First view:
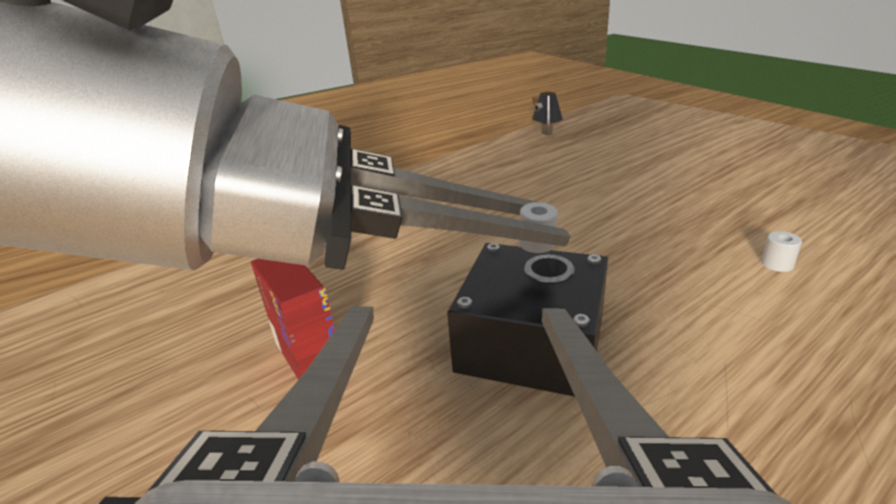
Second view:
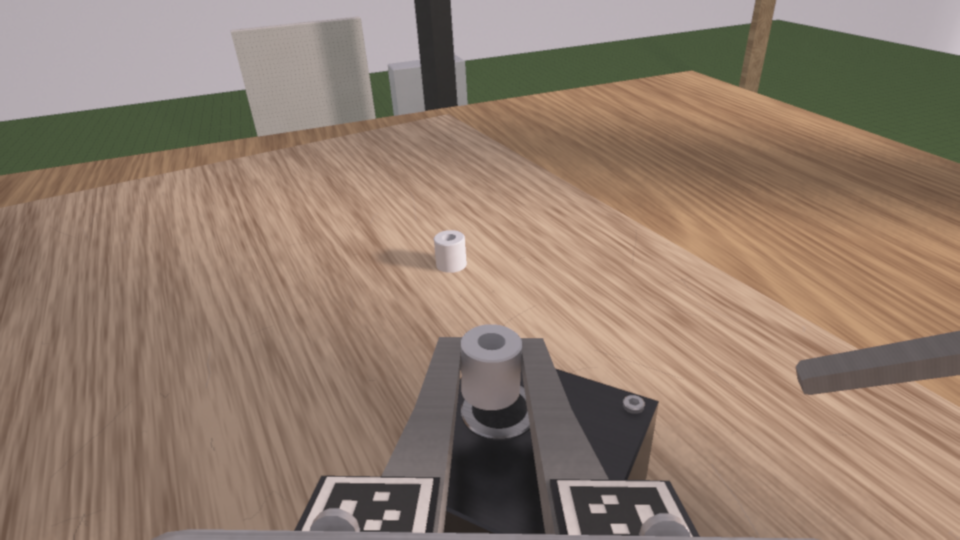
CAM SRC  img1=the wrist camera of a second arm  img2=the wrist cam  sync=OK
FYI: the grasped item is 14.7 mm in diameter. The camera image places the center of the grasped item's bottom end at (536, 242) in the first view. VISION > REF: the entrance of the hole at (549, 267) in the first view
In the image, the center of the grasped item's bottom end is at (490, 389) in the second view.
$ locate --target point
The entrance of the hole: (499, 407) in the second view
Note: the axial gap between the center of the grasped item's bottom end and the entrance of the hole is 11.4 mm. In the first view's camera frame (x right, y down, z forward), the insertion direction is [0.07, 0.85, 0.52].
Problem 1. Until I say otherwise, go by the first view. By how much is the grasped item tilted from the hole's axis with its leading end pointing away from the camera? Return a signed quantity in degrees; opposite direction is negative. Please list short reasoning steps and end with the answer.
If it were straight, the grasped item would be seen about 60° from end-on
It's seen about 57° from end-on
Its rear end leans 60 - 57 = 3° towards the camera, so its leading end points away from the camera
Answer: +3
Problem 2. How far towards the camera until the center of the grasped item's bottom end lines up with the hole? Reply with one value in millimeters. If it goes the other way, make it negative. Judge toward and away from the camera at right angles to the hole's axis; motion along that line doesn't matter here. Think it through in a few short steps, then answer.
The first view: leading end at (536, 242), hole at (549, 267)
The second view: leading end at (490, 389), hole at (499, 407)
Let g be the gap along the axis, d the offset away from the first view's camera, and s the offset to the right in the first view
s ≈ -5.3 mm
In the first view it looks 9.8 mm out along the axis: 0.84 g + 0.54 d + 0.01 s = 9.8
In the second view it looks -2.1 mm across the axis (right is positive): -0.95 d + 0.33 s = -2.1
Solving: g = 11.5 mm, d = 0.4 mm
Answer: +0.4
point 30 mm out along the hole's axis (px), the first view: (551, 202)
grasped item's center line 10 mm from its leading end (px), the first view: (538, 221)
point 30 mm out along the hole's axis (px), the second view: (496, 318)
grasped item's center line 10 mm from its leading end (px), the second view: (491, 358)
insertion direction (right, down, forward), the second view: [0.05, 0.84, 0.54]
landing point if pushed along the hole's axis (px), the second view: (492, 421)
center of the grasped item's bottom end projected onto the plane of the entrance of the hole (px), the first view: (536, 266)
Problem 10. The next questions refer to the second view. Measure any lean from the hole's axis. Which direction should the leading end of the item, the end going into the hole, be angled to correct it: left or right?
right
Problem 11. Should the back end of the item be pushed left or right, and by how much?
Left, 3°
